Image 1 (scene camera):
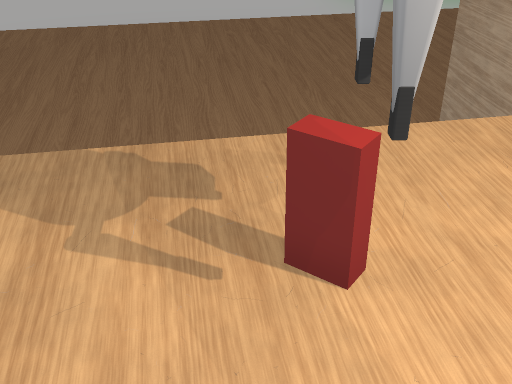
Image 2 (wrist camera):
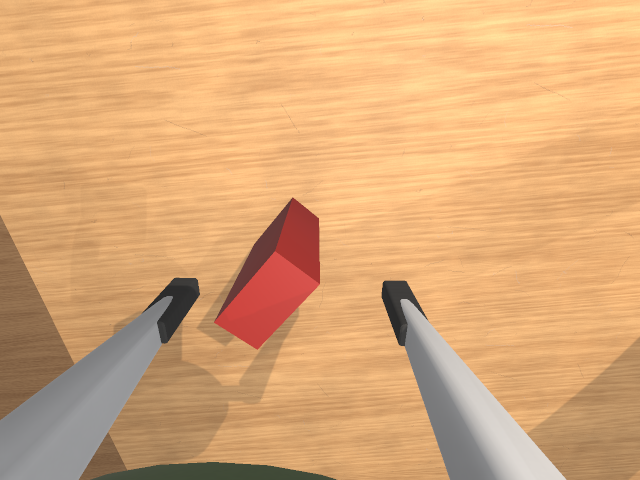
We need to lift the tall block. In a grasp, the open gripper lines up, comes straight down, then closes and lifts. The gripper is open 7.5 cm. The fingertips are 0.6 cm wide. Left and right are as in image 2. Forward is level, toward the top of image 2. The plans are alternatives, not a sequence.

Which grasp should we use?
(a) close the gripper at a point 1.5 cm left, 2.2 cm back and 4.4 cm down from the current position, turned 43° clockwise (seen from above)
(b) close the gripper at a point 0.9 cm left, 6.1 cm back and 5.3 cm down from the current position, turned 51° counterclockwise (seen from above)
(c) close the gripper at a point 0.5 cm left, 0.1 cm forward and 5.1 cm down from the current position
(a)

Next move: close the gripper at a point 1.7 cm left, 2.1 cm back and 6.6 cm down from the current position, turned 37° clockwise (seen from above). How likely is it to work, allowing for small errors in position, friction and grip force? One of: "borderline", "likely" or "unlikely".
likely

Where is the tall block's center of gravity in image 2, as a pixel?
(278, 258)

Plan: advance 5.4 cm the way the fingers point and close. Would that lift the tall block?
No.

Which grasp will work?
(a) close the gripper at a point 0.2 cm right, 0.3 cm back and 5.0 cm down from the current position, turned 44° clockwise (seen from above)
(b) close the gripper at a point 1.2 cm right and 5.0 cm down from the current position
(a)

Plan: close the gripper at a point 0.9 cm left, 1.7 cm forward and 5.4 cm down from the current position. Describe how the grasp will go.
The fingers miss it, and close on air.
